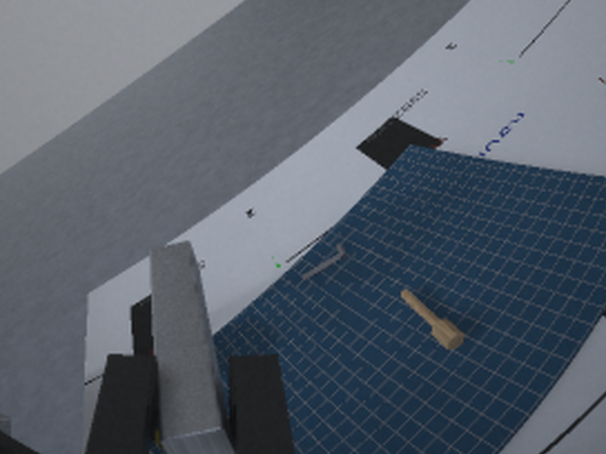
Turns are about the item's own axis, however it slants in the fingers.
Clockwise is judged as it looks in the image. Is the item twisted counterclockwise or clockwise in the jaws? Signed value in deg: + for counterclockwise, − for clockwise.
13

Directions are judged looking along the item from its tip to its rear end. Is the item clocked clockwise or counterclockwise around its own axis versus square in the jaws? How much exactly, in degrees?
Clockwise, 13 degrees
